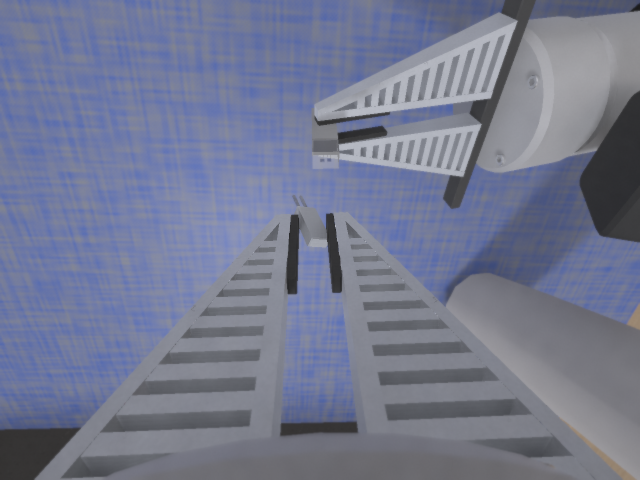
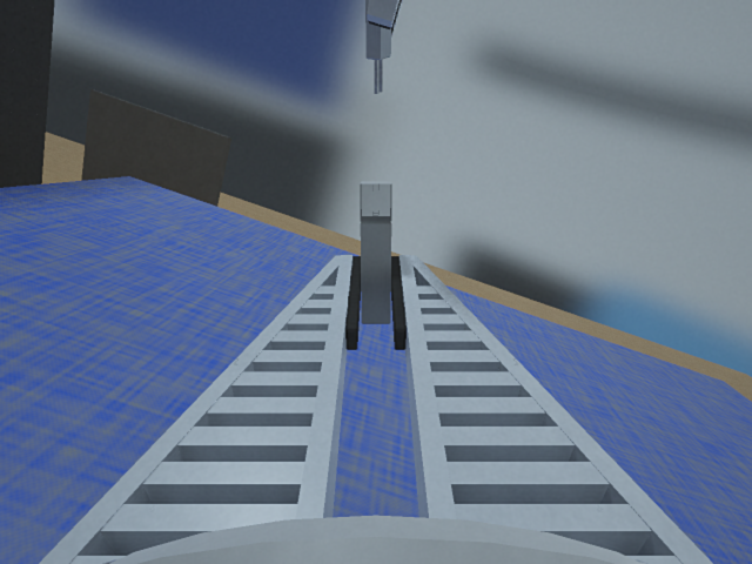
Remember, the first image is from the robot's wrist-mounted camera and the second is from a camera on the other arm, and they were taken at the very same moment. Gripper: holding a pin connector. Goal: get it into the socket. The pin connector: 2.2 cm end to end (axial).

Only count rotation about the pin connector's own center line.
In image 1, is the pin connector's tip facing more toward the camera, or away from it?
Away
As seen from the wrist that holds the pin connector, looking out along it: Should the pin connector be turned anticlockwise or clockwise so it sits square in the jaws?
Anticlockwise
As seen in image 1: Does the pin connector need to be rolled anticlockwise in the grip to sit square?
Yes
